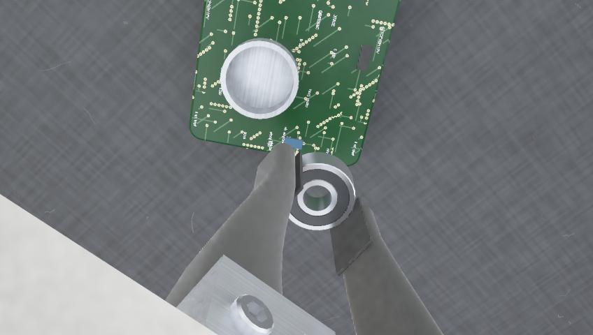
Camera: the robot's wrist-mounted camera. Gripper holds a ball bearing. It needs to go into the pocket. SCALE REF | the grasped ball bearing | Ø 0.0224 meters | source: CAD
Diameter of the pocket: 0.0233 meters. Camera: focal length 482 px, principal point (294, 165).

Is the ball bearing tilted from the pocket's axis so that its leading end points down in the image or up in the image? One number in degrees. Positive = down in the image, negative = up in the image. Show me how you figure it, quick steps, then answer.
Leading end at (317, 185)
10 mm back along its center line: (317, 200)
If it were straight, that would be at (318, 198)
The difference has a component of 1.8 px down in the image
At about 3.13 px/mm, that's 1.8 / 3.13 = 0.6 mm
Its tail end leans asin(0.6 / 10) = 3° that way, so its leading end points up in the image
Final answer: -3
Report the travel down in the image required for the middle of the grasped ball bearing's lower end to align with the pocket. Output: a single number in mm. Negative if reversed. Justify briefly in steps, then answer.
Leading end at (317, 185), pocket at (259, 80)
Gap along the axis ≈ 26.7 mm
Pushed straight in, it lands at (314, 156)
Its miss has a component of 75.9 px down in the image
Scale that way ≈ 2.75 px/mm
Offset = 75.9 / 2.75 = 27.6 mm
Final answer: -27.6
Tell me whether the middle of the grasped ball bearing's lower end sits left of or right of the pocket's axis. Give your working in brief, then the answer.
Leading end at (317, 185), pocket at (259, 80)
Gap along the axis ≈ 26.7 mm
Pushed straight in, it lands at (314, 156)
Its miss has a component of 54.0 px right
Scale that way ≈ 2.84 px/mm
Offset = 54.0 / 2.84 = 19.0 mm
Final answer: right
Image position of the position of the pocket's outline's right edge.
(293, 80)
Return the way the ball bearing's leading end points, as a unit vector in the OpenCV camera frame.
[0.04, -0.40, 0.91]
